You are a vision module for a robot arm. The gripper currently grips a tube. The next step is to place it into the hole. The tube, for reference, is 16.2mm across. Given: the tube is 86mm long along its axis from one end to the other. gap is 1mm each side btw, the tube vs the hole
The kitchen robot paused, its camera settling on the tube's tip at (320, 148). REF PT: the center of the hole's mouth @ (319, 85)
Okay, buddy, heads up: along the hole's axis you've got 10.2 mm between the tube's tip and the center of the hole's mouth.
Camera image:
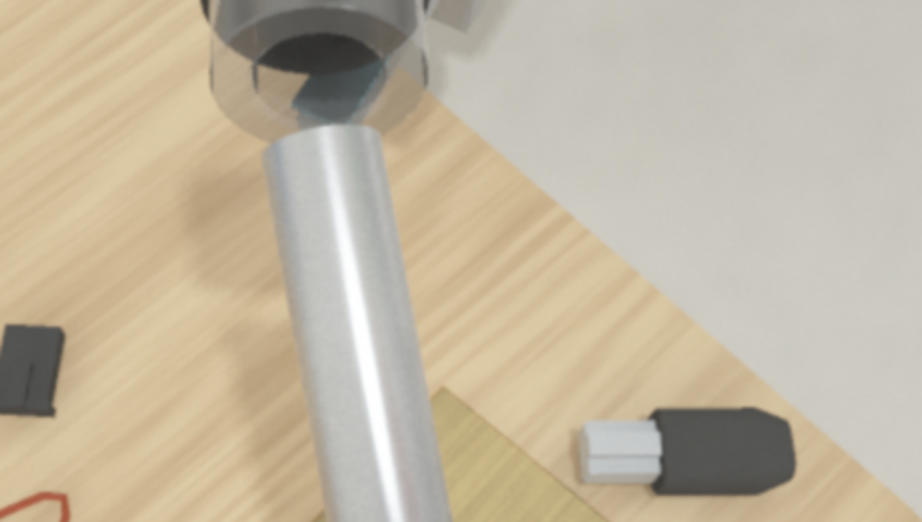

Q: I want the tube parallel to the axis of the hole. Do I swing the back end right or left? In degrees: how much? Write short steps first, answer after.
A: Tip at (320, 148)
50 mm back along its center line: (389, 519)
If it were straight, that would be at (336, 511)
The difference has a component of 55.3 px right
At about 8.13 px/mm, that's 55.3 / 8.13 = 6.8 mm
Its back end leans asin(6.8 / 50) = 8° that way, so its tip points left
=> 8 degrees left
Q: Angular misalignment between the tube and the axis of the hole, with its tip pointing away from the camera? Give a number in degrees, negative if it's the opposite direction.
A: -18
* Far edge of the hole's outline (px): (321, 127)
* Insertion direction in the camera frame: [-0.05, -0.93, 0.35]
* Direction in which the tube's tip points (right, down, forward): [-0.18, -0.98, 0.05]
